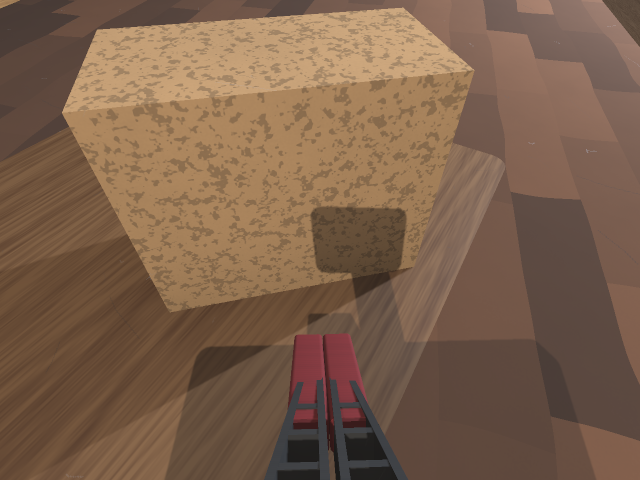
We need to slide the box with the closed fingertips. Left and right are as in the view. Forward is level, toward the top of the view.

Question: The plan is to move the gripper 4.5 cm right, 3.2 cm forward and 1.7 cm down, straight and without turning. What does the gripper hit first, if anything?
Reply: Nothing
